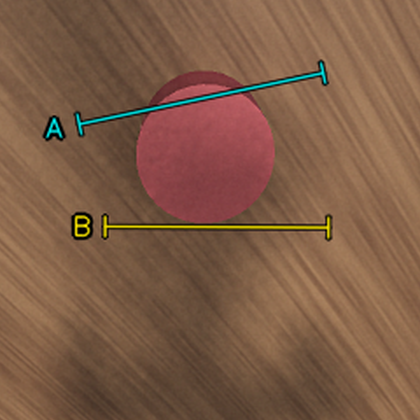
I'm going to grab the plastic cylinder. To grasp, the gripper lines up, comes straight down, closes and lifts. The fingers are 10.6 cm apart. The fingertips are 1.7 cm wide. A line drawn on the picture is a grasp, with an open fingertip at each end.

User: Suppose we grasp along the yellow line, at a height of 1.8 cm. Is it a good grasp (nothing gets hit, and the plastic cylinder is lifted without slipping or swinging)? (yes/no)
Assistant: no
